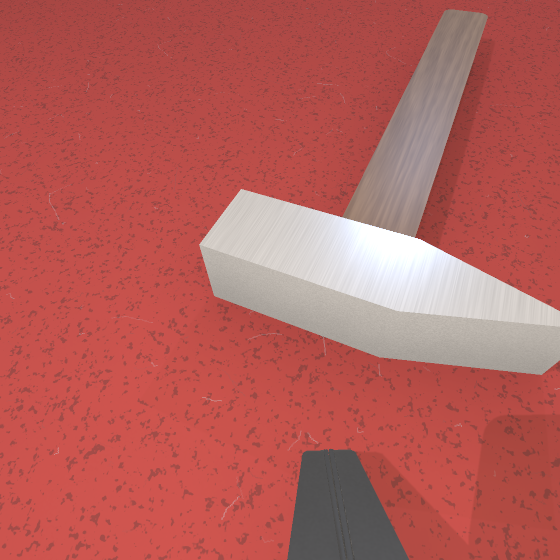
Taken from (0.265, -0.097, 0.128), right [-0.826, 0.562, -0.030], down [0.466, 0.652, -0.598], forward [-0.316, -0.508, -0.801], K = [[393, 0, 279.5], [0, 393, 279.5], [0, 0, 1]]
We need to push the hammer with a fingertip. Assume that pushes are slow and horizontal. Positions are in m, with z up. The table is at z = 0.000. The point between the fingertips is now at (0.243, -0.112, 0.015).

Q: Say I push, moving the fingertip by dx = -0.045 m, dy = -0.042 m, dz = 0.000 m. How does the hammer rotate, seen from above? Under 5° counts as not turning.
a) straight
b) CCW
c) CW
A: a

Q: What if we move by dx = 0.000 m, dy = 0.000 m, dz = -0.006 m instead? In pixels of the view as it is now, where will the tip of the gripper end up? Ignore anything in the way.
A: (326, 461)

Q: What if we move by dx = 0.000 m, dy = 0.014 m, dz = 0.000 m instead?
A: (362, 504)
